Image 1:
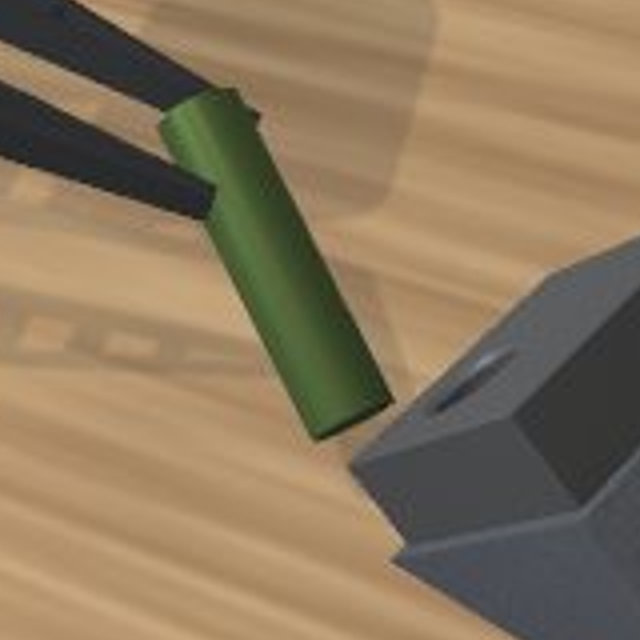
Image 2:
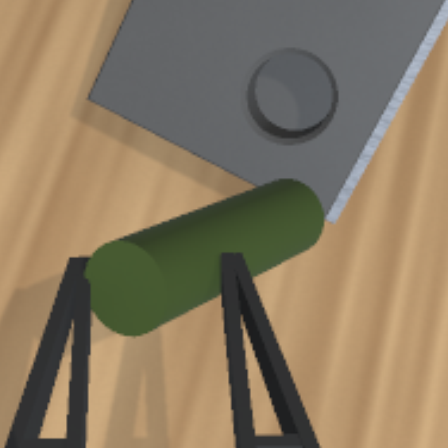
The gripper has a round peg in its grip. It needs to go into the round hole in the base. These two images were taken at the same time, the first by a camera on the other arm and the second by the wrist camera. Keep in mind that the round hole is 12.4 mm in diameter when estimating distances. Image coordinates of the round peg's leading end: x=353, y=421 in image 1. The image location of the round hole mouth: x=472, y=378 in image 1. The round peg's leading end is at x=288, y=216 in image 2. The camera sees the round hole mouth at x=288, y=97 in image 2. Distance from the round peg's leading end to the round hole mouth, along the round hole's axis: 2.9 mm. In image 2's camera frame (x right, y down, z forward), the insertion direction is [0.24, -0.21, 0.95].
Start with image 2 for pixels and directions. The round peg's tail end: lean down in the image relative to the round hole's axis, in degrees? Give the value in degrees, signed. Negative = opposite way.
1
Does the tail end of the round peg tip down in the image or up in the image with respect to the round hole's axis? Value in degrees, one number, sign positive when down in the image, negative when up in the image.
1
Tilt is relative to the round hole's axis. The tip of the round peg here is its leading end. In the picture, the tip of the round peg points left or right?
right
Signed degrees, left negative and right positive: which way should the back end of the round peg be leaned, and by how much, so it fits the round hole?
+20°
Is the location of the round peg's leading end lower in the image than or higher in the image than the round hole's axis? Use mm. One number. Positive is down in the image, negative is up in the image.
17
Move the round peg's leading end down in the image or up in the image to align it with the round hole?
Up
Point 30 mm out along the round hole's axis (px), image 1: x=315, y=170
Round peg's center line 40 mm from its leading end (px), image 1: x=209, y=134
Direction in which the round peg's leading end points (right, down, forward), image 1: [0.46, 0.88, -0.14]
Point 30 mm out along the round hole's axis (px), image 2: x=264, y=120
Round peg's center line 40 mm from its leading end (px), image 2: x=140, y=281
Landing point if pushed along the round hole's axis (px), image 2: x=290, y=212
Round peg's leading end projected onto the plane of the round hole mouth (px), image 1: x=368, y=440
